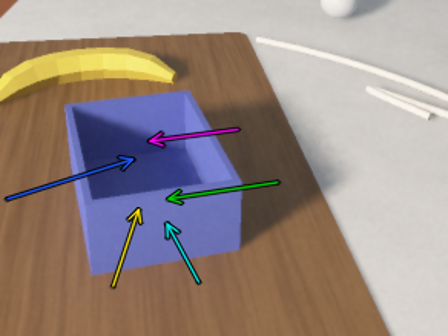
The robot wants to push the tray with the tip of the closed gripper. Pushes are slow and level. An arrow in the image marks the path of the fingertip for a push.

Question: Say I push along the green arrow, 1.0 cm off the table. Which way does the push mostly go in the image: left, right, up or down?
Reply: left

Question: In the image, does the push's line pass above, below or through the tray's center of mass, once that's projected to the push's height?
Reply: Below it

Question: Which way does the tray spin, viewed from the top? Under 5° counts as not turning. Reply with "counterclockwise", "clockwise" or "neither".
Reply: clockwise
